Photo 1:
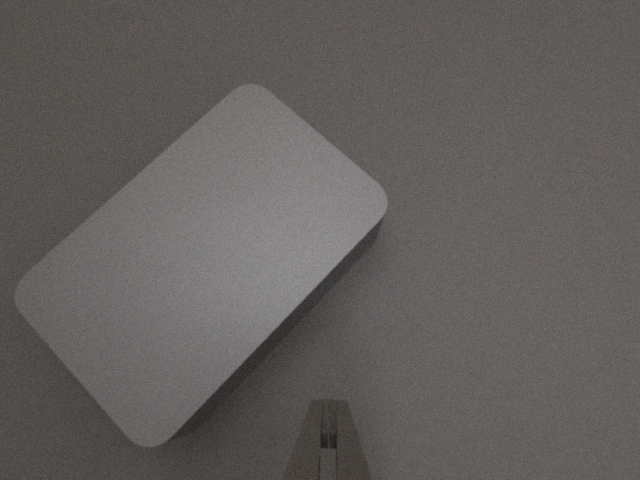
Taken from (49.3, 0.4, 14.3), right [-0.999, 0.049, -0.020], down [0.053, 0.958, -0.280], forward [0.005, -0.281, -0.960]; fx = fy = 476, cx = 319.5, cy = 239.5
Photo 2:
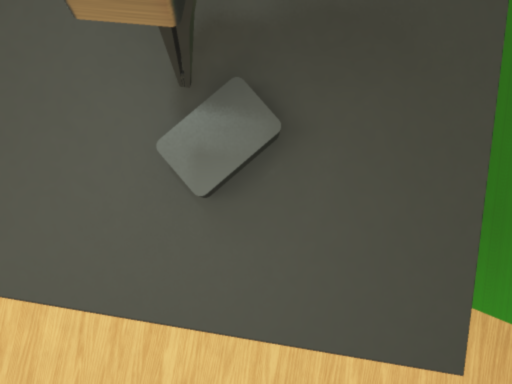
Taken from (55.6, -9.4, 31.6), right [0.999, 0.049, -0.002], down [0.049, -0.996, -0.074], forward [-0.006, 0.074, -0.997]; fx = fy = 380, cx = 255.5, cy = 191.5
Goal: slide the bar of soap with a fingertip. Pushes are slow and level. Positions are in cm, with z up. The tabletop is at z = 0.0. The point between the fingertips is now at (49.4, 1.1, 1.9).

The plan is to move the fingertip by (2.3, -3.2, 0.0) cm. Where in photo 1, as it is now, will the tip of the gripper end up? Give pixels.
(235, 283)

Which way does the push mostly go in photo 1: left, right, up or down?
up

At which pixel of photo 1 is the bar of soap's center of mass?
(216, 258)

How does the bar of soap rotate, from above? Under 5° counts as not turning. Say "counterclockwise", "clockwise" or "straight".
straight

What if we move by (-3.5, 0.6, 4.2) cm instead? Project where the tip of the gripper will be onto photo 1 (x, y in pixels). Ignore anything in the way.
(551, 452)
